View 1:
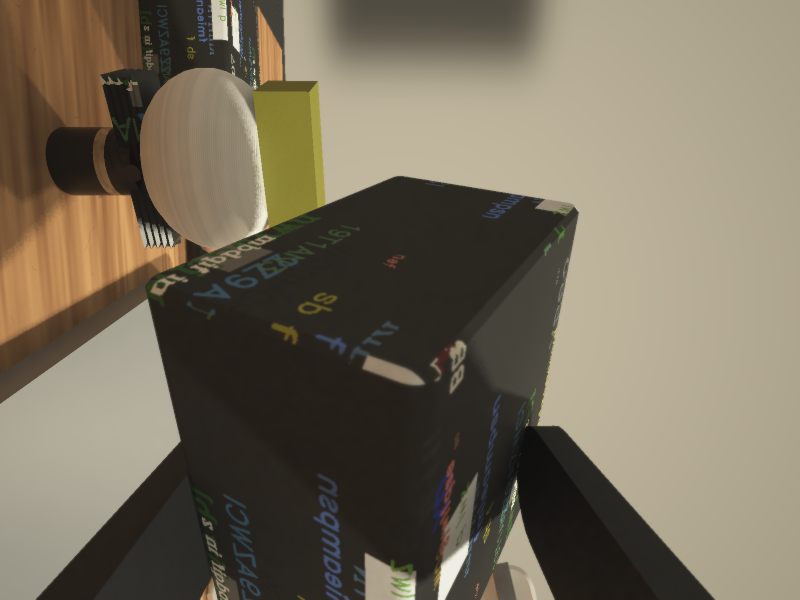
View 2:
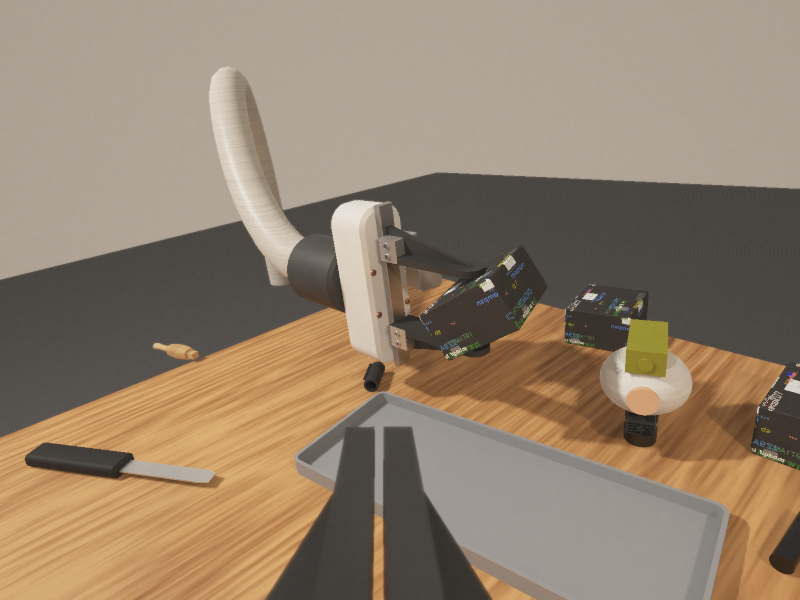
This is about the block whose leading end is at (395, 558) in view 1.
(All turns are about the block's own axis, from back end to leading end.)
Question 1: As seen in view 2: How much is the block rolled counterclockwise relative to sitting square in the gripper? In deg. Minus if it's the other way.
31
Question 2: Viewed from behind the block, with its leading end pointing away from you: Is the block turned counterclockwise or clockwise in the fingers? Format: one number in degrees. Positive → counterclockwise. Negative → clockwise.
-31
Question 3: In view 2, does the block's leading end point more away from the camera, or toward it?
toward
